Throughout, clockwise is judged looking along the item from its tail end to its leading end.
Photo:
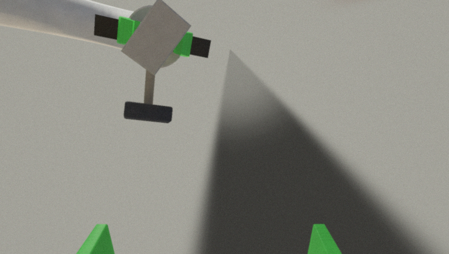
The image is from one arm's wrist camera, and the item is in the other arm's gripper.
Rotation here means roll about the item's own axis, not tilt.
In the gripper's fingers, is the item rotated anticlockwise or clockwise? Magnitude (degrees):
Anticlockwise, 28°

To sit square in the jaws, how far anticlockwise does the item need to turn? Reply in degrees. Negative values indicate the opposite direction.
-28
